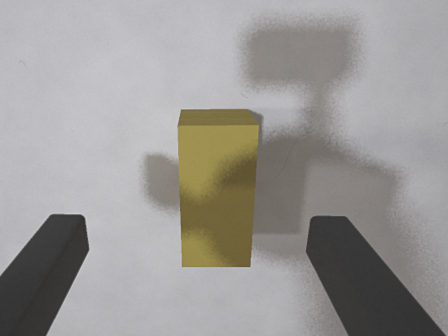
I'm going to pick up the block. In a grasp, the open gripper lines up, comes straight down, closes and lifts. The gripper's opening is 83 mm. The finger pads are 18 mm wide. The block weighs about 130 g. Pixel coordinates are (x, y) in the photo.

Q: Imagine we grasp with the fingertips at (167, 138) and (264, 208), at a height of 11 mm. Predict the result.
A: It's held firmly, and lifts cleanly.
